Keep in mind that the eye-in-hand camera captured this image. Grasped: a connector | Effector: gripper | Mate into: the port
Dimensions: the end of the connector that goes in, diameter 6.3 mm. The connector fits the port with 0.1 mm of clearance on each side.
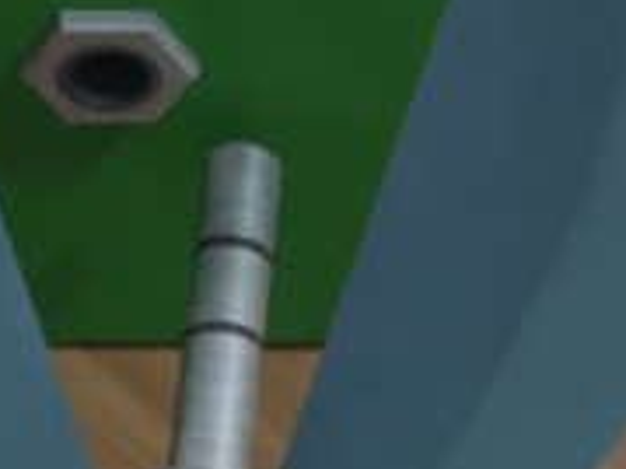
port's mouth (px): (108, 78)
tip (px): (242, 157)
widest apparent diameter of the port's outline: 85 px
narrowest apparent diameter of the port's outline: 53 px
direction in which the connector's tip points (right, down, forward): [0.10, -0.95, 0.28]
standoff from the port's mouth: 0.0016 m
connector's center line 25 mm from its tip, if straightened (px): (245, 435)
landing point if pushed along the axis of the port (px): (242, 140)
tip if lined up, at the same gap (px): (108, 96)

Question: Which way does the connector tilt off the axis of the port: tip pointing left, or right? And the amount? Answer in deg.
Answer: right, 6°

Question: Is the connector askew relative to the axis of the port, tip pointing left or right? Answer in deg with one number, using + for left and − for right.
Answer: -6

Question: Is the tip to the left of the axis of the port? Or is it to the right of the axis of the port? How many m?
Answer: right, 0.0106 m

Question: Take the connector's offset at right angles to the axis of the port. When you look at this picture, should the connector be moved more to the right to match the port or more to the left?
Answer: left

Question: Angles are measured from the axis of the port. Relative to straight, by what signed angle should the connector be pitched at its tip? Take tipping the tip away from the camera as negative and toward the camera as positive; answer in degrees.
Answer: -2°

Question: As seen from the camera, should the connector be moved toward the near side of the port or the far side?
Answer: near

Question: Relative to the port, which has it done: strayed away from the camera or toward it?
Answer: away
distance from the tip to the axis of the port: 0.0132 m
